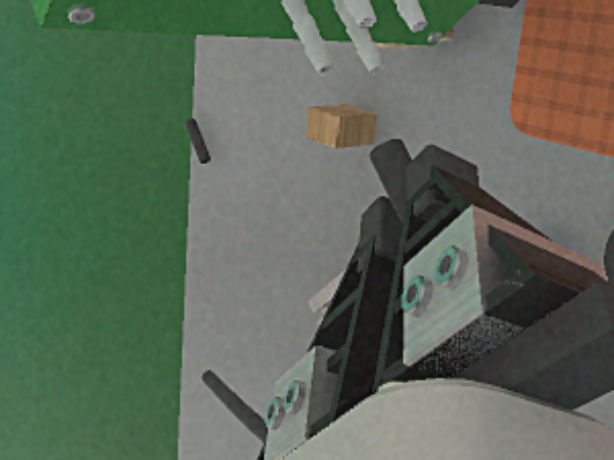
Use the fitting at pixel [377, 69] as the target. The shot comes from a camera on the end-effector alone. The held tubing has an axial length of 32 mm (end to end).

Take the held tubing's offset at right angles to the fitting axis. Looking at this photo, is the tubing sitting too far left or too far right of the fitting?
It's sitting too far left.
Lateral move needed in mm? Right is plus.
6.3 mm
